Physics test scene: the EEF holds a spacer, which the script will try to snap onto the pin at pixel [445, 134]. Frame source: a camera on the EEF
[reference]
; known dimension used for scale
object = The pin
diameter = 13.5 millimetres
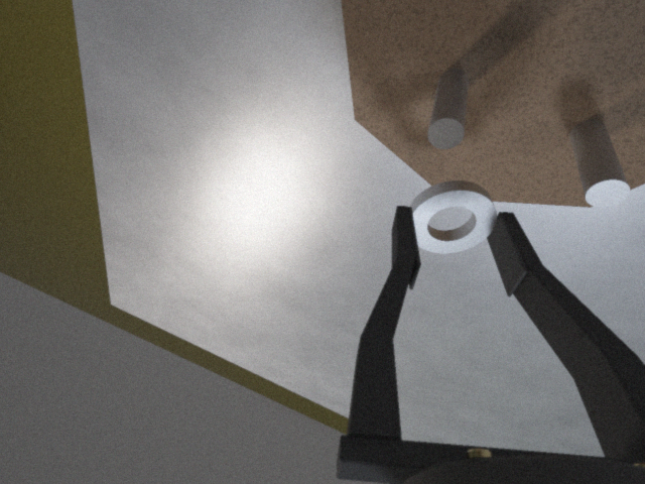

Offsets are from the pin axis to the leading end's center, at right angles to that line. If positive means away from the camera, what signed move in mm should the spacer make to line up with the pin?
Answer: -37.3 mm

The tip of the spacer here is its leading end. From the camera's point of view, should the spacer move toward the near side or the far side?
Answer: Toward the near side.

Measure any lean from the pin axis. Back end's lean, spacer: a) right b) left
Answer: a

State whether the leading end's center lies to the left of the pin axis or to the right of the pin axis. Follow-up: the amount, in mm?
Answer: Right, 5.1 mm

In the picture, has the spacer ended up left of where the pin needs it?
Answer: No

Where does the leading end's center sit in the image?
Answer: (448, 213)

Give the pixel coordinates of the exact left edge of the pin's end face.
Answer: (427, 133)

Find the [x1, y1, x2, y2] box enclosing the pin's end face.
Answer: [427, 118, 464, 149]

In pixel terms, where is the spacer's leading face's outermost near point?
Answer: (452, 180)

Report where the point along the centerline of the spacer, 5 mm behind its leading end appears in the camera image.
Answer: (450, 221)

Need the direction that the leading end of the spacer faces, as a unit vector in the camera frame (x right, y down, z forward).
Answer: [0.07, -0.71, 0.70]

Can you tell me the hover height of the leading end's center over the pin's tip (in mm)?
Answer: 4.5 mm

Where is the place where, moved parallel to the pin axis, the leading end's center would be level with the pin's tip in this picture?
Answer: (449, 207)
